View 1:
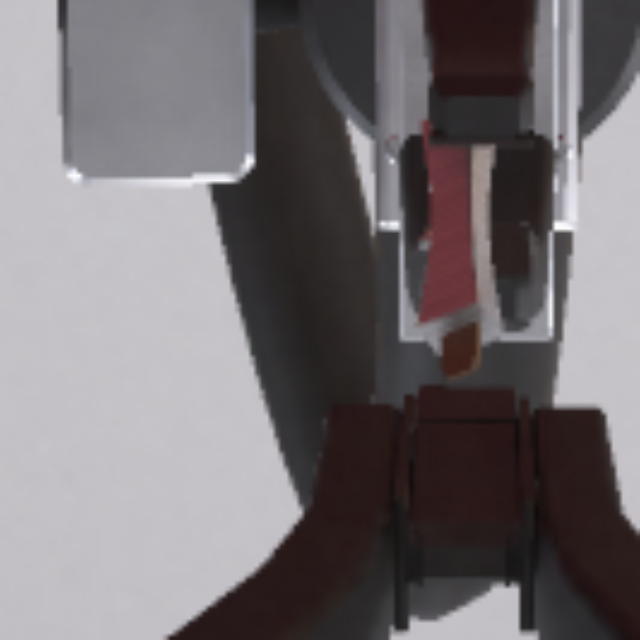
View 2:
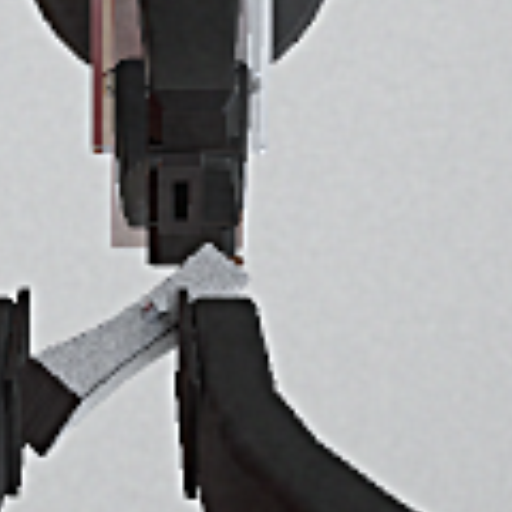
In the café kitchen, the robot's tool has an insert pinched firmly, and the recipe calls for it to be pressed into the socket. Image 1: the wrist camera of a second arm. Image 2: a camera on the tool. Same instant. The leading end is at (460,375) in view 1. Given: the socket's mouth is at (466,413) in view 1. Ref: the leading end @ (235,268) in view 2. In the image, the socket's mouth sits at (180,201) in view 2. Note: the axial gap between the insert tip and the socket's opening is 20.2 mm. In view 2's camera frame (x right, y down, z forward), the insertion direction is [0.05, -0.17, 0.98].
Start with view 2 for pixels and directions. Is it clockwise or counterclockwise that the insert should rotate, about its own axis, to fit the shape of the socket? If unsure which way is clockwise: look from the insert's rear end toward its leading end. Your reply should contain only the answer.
counterclockwise

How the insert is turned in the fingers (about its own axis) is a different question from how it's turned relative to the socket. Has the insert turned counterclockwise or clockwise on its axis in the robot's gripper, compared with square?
clockwise

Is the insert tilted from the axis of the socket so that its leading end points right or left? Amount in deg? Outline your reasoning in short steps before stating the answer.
Leading end at (235,268)
30 mm back along its center line: (58,392)
If it were straight, that would be at (252,421)
The difference has a component of 194.4 px left
At about 14.23 px/mm, that's 194.4 / 14.23 = 13.7 mm
Its rear end leans asin(13.7 / 30) = 27° that way, so its leading end points right
So: 27° right

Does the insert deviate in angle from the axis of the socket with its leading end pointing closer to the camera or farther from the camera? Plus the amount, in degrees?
4° farther

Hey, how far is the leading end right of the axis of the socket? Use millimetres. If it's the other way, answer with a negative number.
4.7

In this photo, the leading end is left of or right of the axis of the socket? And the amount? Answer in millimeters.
4.7 mm right
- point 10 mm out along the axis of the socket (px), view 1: (467,365)
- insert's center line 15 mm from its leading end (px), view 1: (459,252)
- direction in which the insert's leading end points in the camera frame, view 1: [0.00, 0.62, -0.78]
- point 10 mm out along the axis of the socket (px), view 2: (181,234)
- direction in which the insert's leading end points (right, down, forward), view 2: [0.50, -0.13, 0.85]
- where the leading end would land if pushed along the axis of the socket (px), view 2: (227,196)
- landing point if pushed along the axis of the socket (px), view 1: (458,471)

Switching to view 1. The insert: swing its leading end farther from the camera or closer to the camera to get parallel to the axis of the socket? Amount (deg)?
27° closer

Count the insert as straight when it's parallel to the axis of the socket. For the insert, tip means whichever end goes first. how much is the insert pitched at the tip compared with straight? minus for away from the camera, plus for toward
-27°
